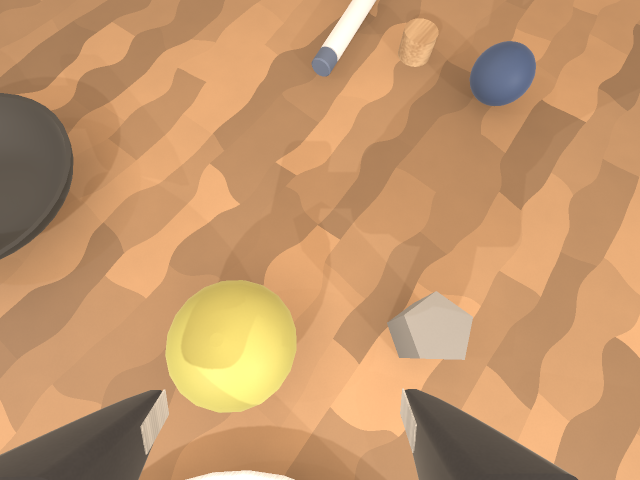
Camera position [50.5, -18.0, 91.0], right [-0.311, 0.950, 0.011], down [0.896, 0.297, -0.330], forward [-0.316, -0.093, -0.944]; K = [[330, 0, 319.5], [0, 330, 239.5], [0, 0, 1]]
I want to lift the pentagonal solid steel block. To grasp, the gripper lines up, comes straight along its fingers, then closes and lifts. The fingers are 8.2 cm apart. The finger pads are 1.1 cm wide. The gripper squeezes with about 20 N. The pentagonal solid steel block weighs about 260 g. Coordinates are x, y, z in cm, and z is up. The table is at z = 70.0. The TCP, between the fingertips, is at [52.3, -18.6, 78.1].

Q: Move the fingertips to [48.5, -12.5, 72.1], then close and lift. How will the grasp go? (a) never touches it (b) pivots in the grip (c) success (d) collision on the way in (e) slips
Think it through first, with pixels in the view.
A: Open fingertips: [349, 352] and [500, 351]
Their height above the table: 2.1 cm
Way in: clear.
The fingers overlap it by 1.4 cm from their tips.
Width at the pads: 2.5 cm
Once gripped, the pads press on it about 20° from head-on.
Weight: about 260 g
Center of mass: [426, 330]
The pads can hold that.
Answer: c
